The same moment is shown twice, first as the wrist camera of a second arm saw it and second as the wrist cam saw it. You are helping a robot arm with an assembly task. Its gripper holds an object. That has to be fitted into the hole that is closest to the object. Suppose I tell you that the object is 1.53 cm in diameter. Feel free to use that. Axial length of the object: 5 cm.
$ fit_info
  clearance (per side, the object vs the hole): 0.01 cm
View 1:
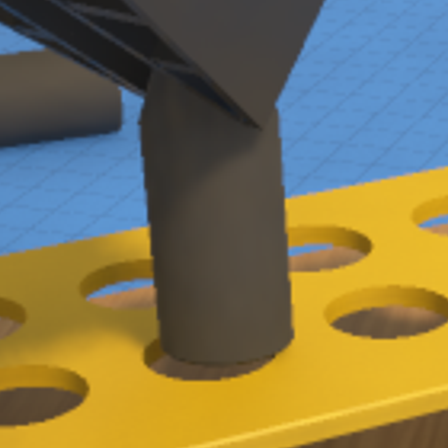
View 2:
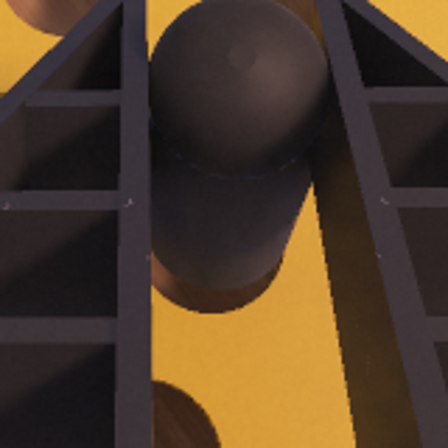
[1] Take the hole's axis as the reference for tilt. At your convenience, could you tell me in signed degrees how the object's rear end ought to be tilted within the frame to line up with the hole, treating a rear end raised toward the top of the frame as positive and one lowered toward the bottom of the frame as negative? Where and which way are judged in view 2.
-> -2°

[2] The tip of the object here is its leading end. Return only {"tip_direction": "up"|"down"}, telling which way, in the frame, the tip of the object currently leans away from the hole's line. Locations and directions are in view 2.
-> {"tip_direction": "down"}

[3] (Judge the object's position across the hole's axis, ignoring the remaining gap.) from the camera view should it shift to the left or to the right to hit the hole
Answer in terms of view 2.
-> to the left

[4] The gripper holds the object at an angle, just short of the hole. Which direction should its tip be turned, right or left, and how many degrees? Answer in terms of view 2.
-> Left, 3 degrees

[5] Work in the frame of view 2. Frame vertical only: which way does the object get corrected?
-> Toward the bottom

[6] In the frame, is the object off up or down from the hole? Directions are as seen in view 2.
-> up

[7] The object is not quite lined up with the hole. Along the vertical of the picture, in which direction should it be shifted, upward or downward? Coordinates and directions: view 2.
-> Downward
